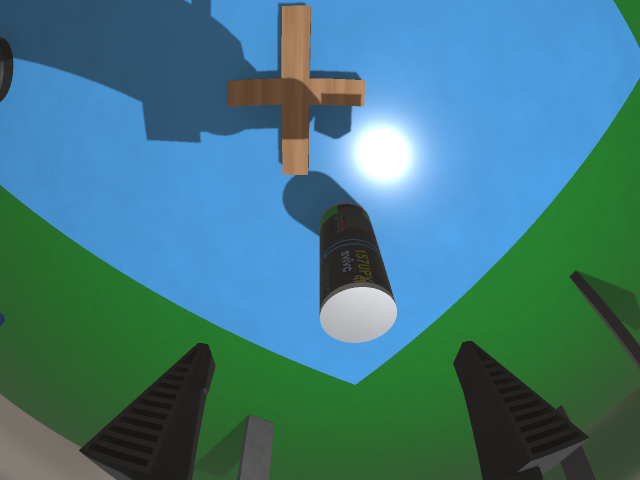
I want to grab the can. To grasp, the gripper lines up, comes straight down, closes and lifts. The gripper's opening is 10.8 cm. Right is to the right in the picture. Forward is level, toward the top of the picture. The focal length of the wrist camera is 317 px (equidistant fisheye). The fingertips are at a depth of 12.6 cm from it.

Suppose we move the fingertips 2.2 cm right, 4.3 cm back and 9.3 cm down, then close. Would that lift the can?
Yes

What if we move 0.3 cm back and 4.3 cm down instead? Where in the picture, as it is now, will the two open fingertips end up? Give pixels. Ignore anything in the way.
[233, 297] and [431, 297]

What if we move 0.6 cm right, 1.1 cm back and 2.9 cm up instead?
[216, 424] and [479, 415]

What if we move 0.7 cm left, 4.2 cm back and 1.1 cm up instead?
[213, 420] and [425, 421]

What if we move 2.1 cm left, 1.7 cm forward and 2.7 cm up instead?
[134, 373] and [439, 384]

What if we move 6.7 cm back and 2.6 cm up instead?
[233, 463] and [431, 460]

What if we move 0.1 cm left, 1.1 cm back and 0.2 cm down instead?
[216, 365] and [446, 364]

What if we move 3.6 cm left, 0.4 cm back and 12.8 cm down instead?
[213, 226] and [352, 226]

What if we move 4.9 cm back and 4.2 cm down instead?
[245, 353] and [416, 353]
